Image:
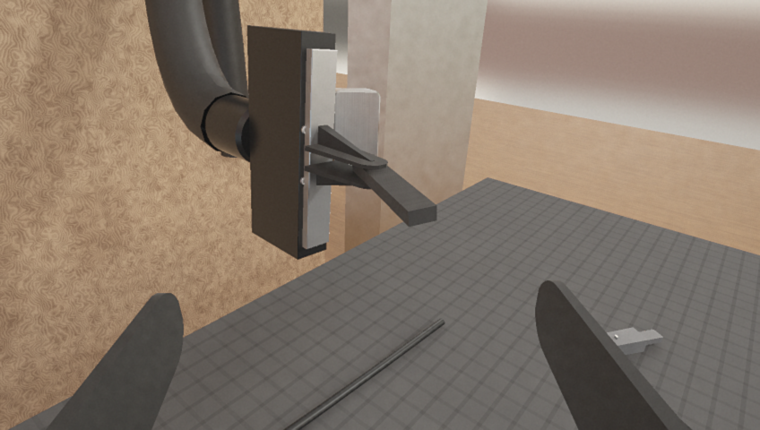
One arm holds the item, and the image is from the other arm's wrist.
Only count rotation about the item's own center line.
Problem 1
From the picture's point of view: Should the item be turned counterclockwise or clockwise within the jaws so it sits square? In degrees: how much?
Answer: Clockwise, 9°
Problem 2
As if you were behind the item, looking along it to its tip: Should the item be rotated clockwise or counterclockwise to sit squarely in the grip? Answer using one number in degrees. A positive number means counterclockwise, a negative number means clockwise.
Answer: 9
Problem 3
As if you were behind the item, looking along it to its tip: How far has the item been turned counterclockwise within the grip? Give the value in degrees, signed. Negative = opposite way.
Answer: -9
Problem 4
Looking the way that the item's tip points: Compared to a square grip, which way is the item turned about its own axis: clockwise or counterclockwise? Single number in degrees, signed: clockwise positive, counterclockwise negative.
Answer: 9
